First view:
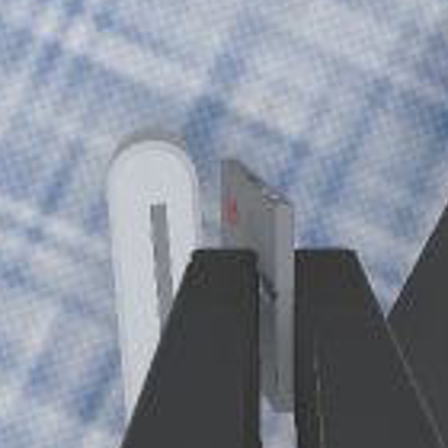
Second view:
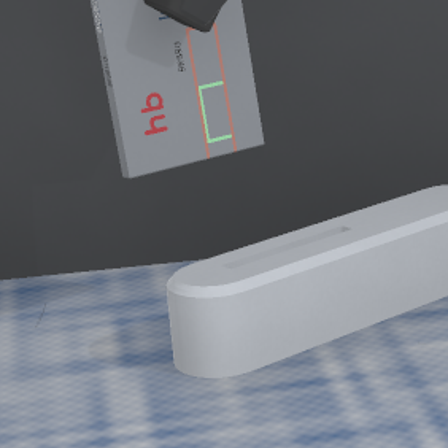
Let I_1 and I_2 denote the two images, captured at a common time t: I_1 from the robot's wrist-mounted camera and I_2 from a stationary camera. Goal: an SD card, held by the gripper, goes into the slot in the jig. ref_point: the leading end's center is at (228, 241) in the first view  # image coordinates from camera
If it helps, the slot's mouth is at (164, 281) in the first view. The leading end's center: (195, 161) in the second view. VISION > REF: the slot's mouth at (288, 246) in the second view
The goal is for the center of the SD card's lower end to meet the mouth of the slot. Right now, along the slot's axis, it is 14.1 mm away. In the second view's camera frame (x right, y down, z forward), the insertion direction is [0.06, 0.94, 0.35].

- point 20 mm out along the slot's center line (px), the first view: (166, 324)
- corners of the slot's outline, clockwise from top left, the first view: (149, 204), (165, 203), (178, 357), (162, 359)
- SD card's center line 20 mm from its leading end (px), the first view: (260, 280)
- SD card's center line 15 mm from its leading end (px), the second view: (178, 62)
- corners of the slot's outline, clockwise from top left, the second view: (220, 265), (342, 225), (352, 228), (230, 269)
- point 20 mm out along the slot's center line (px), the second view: (279, 120)
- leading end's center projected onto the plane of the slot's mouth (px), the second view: (203, 248)
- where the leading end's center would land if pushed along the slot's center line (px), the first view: (221, 217)
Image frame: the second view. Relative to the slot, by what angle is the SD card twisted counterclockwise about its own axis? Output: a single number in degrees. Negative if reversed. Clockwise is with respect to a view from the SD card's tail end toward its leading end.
-4.8
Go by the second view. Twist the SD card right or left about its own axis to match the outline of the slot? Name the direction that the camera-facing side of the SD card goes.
right
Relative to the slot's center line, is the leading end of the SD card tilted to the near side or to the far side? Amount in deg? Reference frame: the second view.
6.0° to the near side
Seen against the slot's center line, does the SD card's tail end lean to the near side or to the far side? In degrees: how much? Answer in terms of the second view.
6.0° to the far side
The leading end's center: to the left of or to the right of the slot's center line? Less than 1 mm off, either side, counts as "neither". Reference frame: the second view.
left
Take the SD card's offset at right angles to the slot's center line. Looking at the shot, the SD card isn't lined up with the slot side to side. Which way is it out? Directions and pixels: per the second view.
Left
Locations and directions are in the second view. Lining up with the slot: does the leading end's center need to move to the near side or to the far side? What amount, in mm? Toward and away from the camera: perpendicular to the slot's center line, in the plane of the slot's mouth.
2.4 mm to the near side
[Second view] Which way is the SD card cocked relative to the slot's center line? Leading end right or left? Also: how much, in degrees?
4.5° right
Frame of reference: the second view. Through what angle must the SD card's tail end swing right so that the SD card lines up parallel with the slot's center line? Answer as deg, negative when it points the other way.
+4.5
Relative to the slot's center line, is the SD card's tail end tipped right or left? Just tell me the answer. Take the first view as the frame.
right
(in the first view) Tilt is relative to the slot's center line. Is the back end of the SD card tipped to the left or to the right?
right
